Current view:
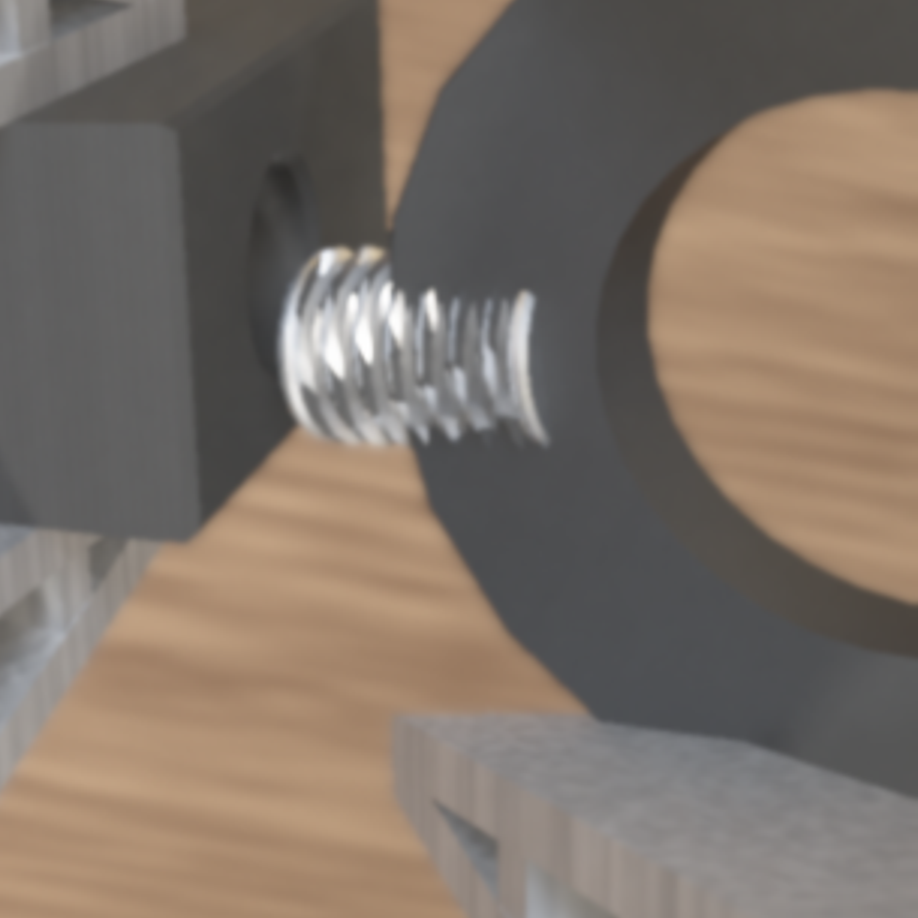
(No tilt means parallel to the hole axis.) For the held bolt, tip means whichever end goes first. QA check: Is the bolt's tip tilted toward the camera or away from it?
The tip is tilted 12° away from the camera.

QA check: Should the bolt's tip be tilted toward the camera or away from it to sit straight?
The tip should be tilted 12° toward the camera.

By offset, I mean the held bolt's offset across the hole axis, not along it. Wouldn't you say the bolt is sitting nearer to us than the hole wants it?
No

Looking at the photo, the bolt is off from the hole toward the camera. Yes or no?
No

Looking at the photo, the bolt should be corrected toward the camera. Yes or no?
Yes

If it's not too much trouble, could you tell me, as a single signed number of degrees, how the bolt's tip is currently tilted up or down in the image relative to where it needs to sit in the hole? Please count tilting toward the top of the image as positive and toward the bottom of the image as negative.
-2°

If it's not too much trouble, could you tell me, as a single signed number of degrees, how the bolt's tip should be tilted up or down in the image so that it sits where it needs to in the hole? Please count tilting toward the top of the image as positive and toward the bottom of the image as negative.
+2°

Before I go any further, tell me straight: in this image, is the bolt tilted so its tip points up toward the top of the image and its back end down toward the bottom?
No

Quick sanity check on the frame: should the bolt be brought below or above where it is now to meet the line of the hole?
Above

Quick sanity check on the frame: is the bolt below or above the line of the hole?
Below
